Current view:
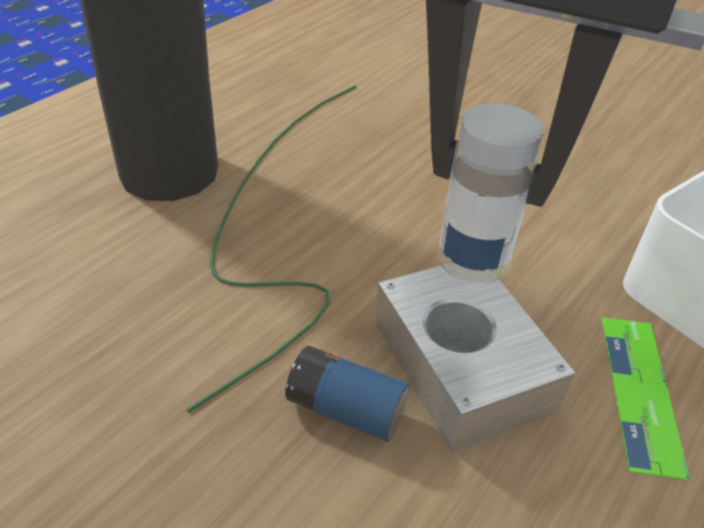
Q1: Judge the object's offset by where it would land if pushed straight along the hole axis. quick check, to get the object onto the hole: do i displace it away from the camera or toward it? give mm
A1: away from the camera, 2 mm
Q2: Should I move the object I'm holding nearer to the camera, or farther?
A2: I should move it farther.
